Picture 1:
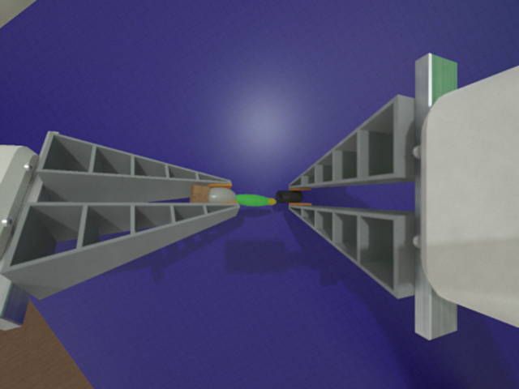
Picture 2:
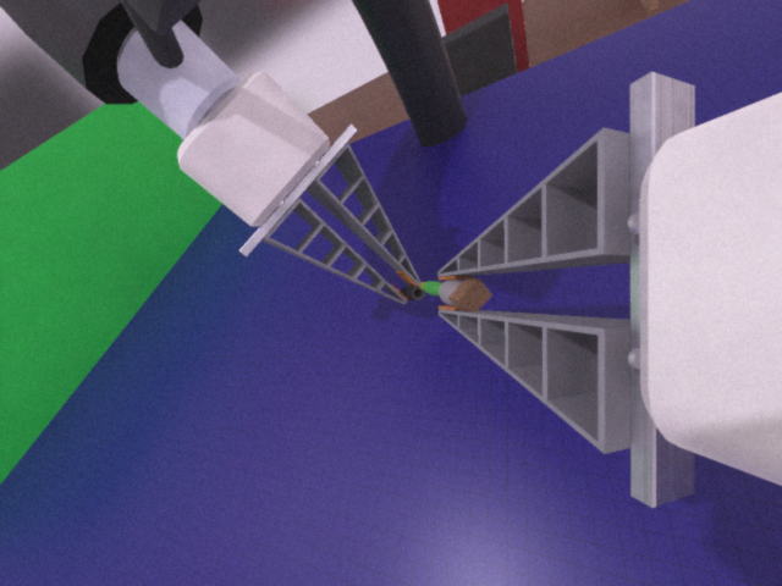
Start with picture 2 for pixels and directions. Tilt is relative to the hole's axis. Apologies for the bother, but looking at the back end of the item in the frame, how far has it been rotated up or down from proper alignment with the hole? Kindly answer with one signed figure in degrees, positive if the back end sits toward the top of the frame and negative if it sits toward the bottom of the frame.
-7°
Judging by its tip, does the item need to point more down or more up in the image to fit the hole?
down
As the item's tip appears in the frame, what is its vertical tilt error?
Tip tilted up
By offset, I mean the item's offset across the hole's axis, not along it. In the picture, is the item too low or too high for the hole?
It's too high in the picture.
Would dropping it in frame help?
Yes
